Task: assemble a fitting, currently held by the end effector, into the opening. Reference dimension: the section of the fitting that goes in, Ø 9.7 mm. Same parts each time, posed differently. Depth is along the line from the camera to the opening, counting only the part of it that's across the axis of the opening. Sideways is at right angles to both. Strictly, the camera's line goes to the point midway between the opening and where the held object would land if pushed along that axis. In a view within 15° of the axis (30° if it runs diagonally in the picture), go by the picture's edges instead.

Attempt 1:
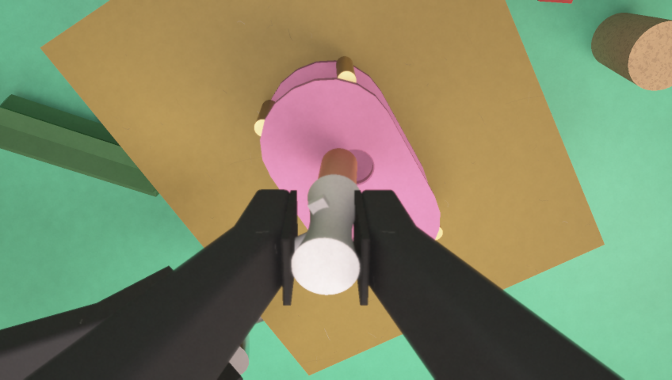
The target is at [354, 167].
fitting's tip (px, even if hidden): [339, 164]
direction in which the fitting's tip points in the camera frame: [0.06, -0.44, 0.89]

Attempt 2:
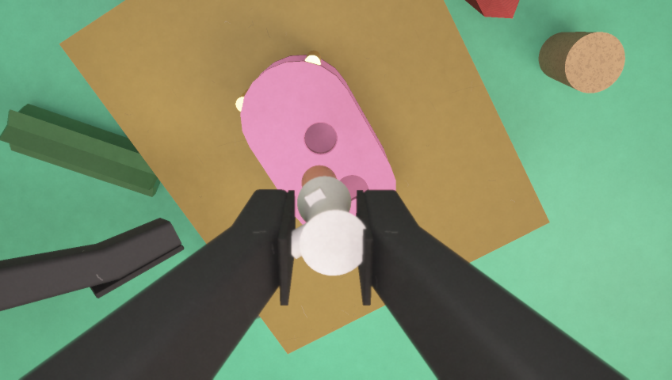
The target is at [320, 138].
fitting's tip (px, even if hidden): [319, 182]
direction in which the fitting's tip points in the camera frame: [-0.09, -0.24, 0.97]

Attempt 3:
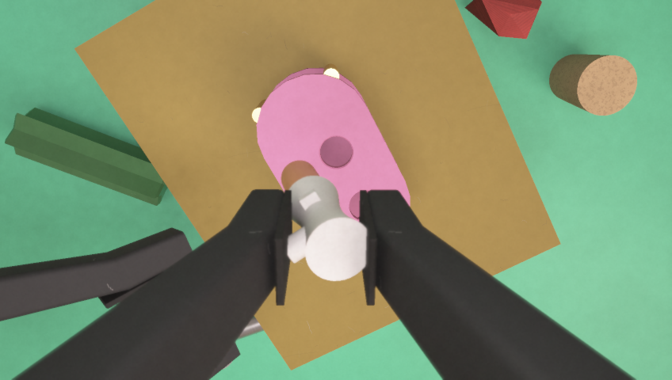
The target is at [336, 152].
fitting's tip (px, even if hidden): [298, 177]
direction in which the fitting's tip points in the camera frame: [-0.23, -0.30, 0.93]

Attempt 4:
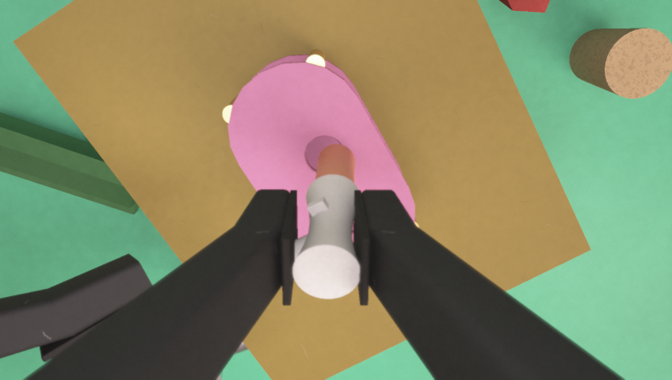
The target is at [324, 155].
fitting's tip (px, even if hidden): [336, 159]
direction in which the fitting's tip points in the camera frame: [0.04, -0.49, 0.87]

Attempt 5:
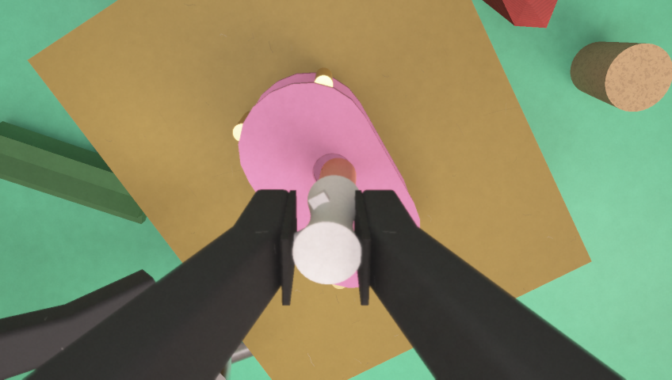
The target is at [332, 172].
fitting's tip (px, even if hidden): [338, 174]
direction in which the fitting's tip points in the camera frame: [0.05, -0.33, 0.94]

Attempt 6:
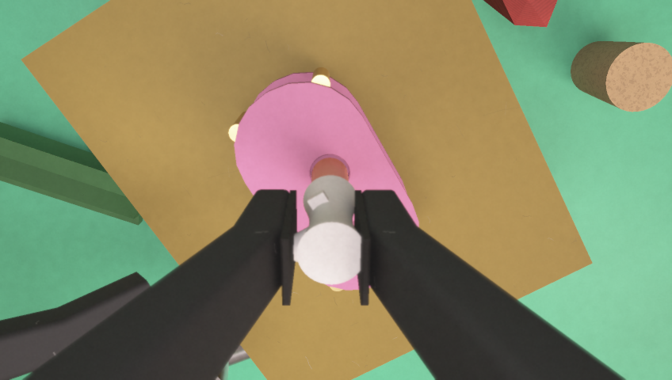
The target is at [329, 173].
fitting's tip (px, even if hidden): [329, 174]
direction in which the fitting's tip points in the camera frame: [-0.02, -0.33, 0.94]

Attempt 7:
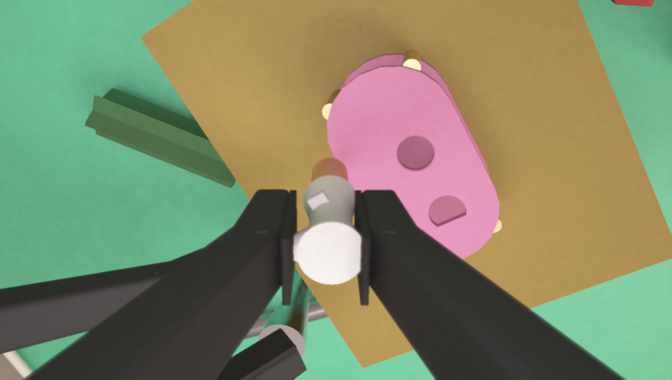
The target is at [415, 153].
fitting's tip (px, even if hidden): [329, 174]
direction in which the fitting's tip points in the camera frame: [-0.02, -0.33, 0.94]

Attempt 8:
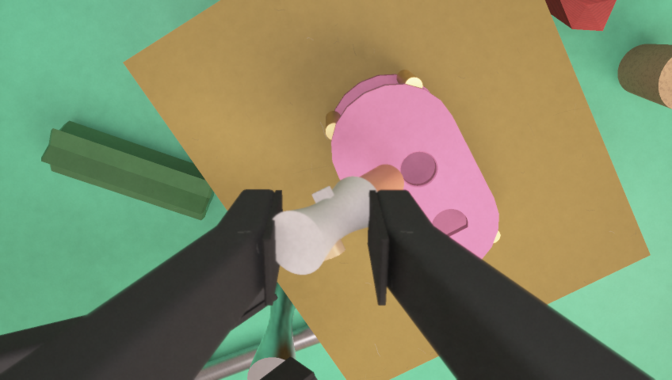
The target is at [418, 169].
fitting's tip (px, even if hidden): [387, 181]
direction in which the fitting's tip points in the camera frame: [0.45, -0.25, 0.86]
